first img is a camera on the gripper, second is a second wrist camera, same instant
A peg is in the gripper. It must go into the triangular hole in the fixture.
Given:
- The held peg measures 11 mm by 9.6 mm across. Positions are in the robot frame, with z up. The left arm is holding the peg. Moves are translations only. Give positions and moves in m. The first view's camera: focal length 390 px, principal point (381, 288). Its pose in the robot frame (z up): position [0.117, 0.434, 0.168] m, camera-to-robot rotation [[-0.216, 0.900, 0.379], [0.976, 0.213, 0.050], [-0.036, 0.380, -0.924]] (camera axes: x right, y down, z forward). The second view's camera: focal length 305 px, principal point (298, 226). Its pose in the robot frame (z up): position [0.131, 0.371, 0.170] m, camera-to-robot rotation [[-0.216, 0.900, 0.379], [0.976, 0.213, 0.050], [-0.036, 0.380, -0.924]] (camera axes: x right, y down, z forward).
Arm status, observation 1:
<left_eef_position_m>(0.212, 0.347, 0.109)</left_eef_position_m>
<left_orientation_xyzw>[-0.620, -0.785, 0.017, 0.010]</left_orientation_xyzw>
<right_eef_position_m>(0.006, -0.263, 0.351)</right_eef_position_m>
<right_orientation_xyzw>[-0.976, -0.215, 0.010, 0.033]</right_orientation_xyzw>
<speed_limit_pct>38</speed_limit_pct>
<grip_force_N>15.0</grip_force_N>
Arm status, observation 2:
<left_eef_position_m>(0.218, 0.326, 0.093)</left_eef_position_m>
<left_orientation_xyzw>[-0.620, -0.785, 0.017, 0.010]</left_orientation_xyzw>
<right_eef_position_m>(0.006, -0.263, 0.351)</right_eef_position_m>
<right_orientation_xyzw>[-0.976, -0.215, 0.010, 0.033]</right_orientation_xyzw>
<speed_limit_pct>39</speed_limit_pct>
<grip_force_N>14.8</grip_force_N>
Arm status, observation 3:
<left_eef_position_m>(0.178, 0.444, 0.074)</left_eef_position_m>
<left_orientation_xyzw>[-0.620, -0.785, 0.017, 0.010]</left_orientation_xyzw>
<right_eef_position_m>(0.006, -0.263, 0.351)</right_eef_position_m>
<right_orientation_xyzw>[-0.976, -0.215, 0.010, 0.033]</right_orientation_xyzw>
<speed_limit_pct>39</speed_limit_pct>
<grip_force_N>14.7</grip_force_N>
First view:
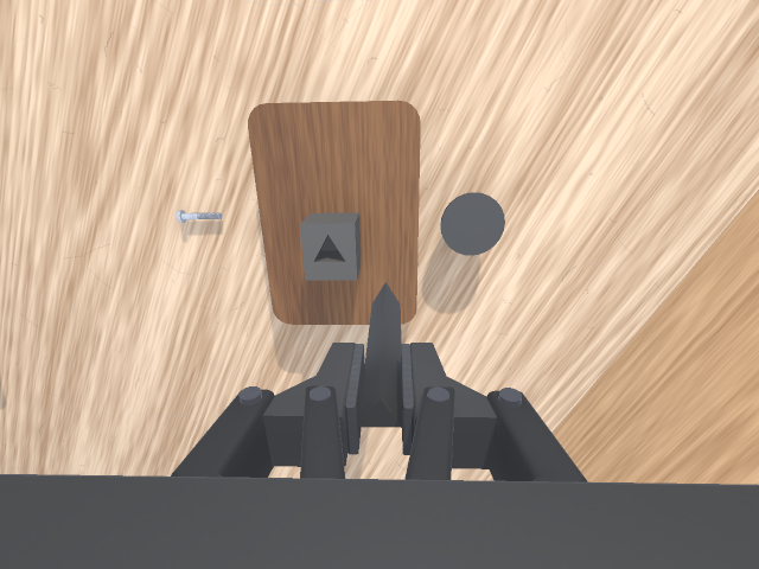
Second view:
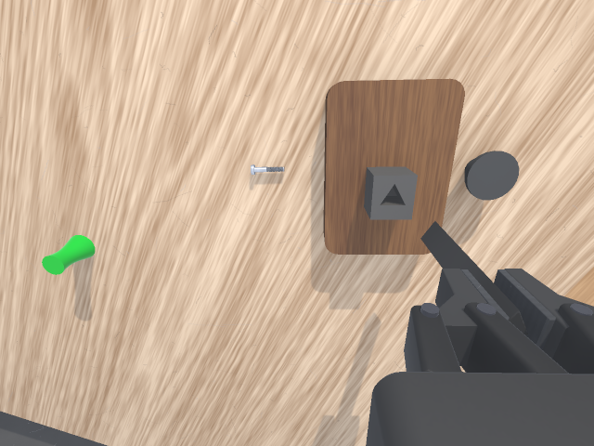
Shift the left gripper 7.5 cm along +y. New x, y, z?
(0.178, 0.519, 0.074)
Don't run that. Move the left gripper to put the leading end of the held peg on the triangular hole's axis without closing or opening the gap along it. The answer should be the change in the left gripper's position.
(-0.012, -0.024, 0.000)
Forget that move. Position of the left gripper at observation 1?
(0.212, 0.347, 0.109)
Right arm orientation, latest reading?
[-0.976, -0.215, 0.010, 0.033]
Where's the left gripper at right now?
(0.178, 0.444, 0.074)
